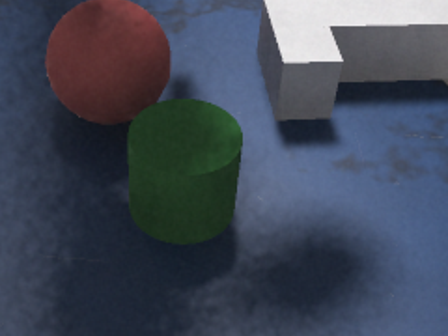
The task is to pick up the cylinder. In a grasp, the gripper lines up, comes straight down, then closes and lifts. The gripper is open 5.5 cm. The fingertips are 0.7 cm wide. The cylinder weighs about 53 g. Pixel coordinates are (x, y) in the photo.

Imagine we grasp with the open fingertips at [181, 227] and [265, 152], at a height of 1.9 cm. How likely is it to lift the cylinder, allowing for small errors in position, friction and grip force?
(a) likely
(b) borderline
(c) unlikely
c
